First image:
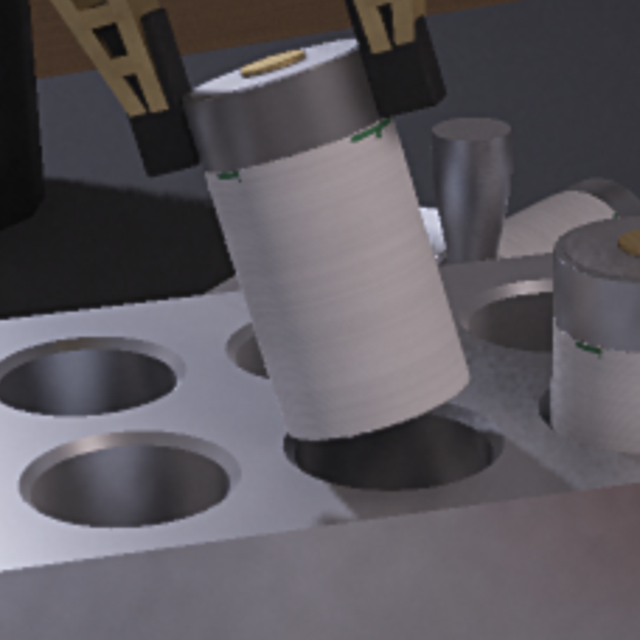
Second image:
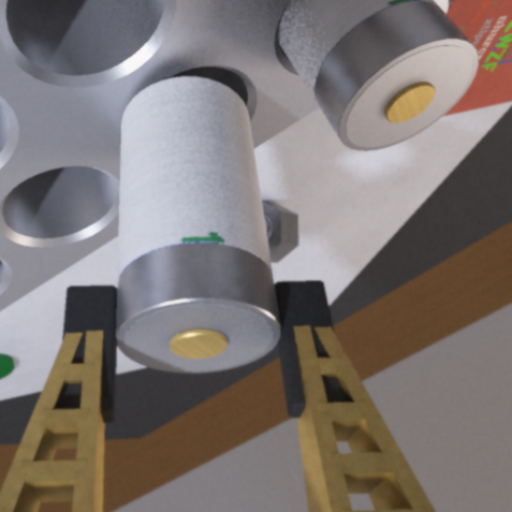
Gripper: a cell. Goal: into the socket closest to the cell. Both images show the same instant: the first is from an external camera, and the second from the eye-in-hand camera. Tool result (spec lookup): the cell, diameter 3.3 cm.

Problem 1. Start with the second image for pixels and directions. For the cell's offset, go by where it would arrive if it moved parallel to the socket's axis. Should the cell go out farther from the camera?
Yes
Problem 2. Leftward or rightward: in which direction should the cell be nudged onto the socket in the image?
Rightward
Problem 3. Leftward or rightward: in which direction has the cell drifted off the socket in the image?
Leftward
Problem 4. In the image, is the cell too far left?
Yes
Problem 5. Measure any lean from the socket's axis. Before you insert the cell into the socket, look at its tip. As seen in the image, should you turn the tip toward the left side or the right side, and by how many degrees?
The left side, 15 degrees
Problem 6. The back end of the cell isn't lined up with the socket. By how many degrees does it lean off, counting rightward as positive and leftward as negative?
-15°
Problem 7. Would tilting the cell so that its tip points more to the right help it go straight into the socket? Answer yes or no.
no
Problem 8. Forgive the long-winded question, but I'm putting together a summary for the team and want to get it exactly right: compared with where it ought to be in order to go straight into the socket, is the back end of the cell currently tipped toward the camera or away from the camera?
Toward
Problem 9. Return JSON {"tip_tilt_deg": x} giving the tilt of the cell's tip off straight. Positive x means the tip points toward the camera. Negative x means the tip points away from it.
{"tip_tilt_deg": -9}
